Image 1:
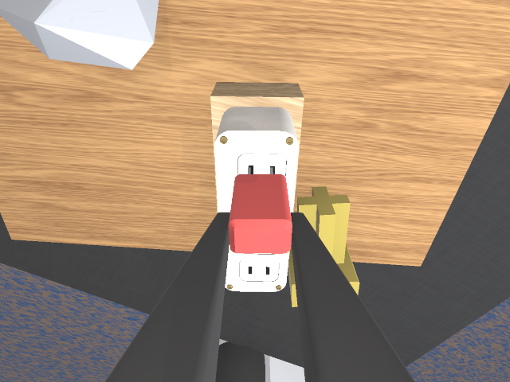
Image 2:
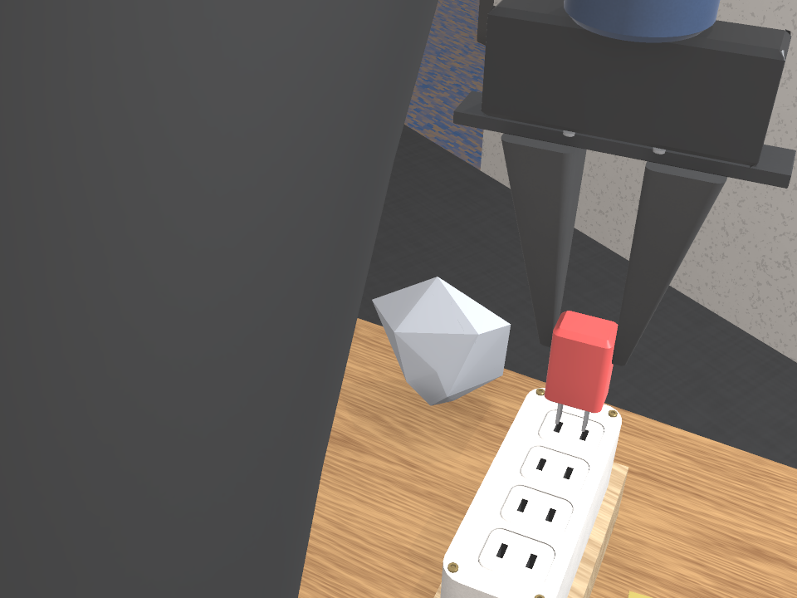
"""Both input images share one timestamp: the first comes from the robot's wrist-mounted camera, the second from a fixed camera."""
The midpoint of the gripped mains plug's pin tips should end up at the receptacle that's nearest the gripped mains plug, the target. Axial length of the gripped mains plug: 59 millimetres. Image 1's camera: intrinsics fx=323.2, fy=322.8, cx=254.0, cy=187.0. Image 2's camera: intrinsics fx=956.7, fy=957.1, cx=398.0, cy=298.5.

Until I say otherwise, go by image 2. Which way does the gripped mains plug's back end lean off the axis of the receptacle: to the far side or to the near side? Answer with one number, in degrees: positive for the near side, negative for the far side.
0
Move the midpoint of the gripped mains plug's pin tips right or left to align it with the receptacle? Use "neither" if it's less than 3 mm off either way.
neither
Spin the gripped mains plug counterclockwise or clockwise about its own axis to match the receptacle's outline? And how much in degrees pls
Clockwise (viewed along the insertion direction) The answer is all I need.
1° clockwise
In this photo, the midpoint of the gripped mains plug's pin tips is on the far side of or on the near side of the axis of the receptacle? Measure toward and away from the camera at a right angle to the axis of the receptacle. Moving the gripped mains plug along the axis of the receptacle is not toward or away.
far side
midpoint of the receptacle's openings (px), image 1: (261, 171)
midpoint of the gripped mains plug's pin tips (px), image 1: (260, 171)
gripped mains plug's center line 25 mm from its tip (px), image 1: (260, 195)
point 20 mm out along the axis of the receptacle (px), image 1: (261, 189)
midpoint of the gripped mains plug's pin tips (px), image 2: (571, 424)
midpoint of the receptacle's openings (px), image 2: (571, 430)
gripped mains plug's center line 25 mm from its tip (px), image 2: (577, 384)
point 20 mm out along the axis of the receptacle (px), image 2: (576, 399)
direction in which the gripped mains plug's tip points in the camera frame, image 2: [-0.01, 0.81, 0.59]
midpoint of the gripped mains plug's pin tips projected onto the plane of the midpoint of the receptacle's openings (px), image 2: (570, 428)
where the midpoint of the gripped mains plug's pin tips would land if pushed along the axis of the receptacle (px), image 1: (260, 169)
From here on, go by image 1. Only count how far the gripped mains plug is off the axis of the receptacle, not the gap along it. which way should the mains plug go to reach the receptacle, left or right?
right
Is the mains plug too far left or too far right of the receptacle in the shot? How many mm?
Left, 1 mm
